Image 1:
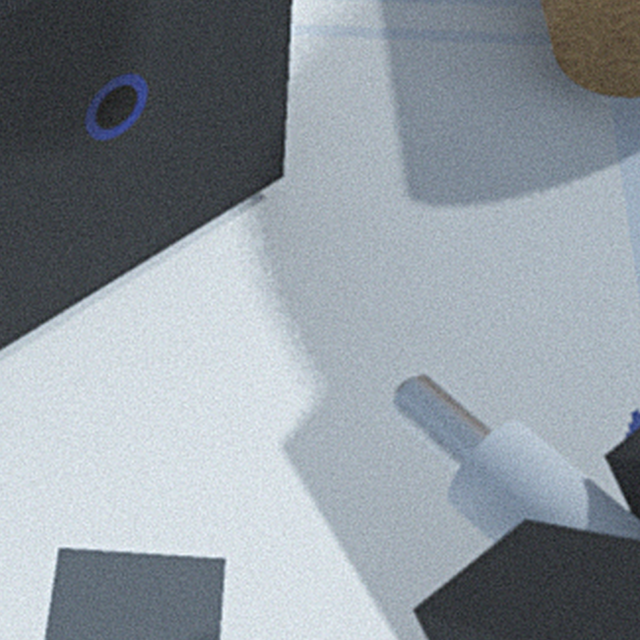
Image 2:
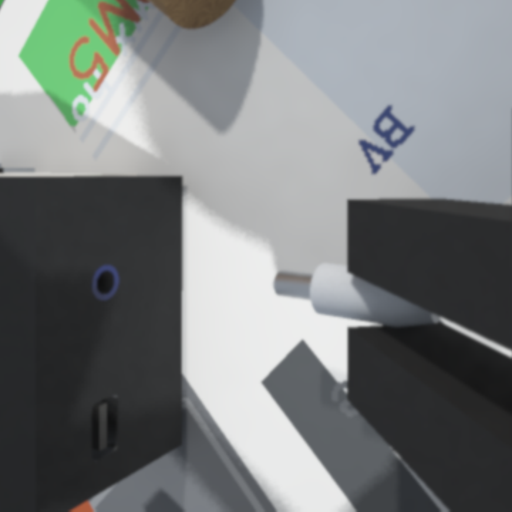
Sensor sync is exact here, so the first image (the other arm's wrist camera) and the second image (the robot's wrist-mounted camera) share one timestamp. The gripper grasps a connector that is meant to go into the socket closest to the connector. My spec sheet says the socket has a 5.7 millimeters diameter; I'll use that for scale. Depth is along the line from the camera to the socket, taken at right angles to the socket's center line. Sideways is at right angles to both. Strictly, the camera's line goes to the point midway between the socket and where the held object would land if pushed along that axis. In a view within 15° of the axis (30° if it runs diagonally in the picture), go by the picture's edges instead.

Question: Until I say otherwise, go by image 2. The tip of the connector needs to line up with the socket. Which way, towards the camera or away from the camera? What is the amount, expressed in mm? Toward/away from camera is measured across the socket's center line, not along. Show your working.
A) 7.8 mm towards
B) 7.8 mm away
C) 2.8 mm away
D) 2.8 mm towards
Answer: Image 2: tip at [277, 282], socket at [105, 282]
Image 1: tip at [403, 391], socket at [116, 107]
Let g be the gap along the axis, d the offset away from image 2's camera, and s the offset downward in image 2
s ≈ -4.8 mm
In image 2 it looks 34.7 mm out along the axis: 0.69 g + 0.72 d + 0.02 s = 34.7
In image 1 it looks 1.9 mm across the axis (down is positive): 0.69 d + 0.72 s = 1.9
Solving: g = 42.3 mm, d = 7.8 mm
=> A
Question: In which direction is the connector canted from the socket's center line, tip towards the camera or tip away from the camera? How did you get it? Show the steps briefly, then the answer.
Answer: Tip at [277, 282]
20 mm back along its center line: [364, 294]
If it were straight, that would be at [366, 293]
The difference has a component of 1.9 px towards the camera
At about 2.03 px/mm, that's 1.9 / 2.03 = 0.9 mm
Its back end leans asin(0.9 / 20) = 3° that way, so its tip points away from the camera
=> Away
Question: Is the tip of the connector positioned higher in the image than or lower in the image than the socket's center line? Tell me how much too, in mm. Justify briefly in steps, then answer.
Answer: Tip at [277, 282], socket at [105, 282]
Gap along the axis ≈ 42.2 mm
Pushed straight in, it lands at [132, 265]
Its miss has a component of 20.2 px up in the image
Scale that way ≈ 4.22 px/mm
Offset = 20.2 / 4.22 = 4.8 mm
=> Higher, 4.8 mm
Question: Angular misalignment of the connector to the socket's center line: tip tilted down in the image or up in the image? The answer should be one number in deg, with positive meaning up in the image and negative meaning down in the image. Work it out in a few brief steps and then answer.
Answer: Tip at [277, 282]
20 mm back along its center line: [364, 294]
If it were straight, that would be at [366, 293]
The difference has a component of 1.5 px down in the image
At about 5.28 px/mm, that's 1.5 / 5.28 = 0.3 mm
Its back end leans asin(0.3 / 20) = 1° that way, so its tip points up in the image
=> 1
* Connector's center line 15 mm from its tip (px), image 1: [518, 491]
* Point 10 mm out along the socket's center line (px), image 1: [174, 159]
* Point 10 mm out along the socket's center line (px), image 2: [136, 286]
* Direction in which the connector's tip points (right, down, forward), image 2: [-0.82, 0.00, 0.57]
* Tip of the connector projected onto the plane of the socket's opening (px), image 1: [140, 151]
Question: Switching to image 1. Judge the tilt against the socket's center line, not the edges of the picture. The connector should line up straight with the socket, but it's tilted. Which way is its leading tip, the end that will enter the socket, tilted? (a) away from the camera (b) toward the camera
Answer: a
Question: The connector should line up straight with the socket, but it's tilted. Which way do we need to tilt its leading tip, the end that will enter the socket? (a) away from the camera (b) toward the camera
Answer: b
